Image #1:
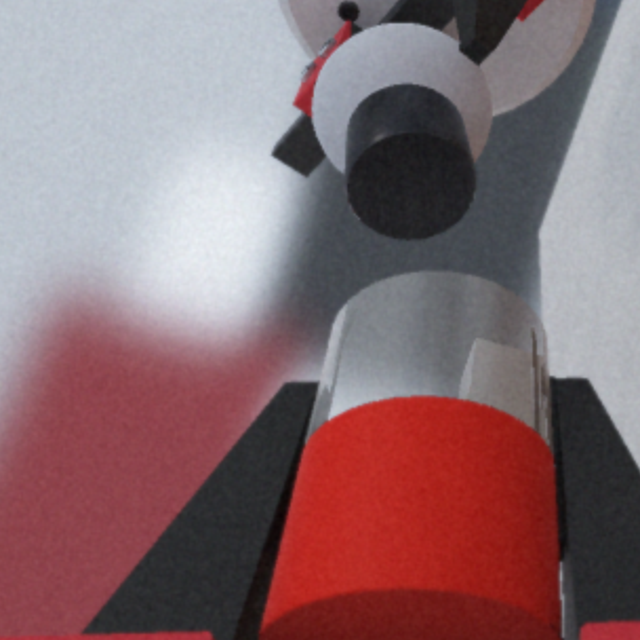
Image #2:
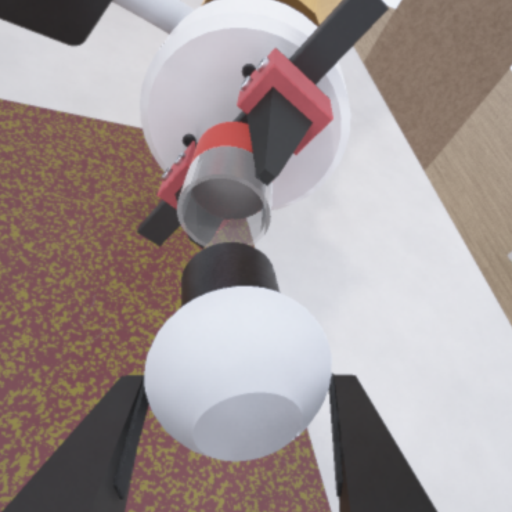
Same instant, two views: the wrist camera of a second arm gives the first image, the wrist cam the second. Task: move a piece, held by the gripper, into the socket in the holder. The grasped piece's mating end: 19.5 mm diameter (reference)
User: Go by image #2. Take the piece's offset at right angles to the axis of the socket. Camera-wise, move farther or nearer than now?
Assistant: Farther
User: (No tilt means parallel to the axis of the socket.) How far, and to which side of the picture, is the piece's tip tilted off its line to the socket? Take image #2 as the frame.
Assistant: 10° to the left
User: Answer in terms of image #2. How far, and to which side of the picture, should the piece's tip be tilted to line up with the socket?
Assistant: 10° to the right
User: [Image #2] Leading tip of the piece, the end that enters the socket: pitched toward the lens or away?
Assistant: Away
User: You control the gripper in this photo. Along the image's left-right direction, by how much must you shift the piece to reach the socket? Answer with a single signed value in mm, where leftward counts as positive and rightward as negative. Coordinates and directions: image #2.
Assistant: +3.5 mm
